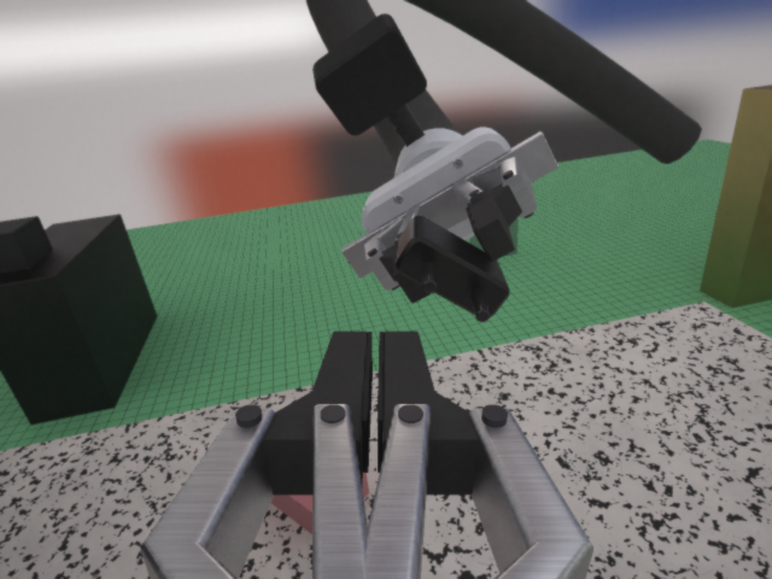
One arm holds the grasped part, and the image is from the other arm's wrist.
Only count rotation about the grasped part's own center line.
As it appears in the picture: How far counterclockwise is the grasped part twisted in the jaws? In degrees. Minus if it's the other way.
28

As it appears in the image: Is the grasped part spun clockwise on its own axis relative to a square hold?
no
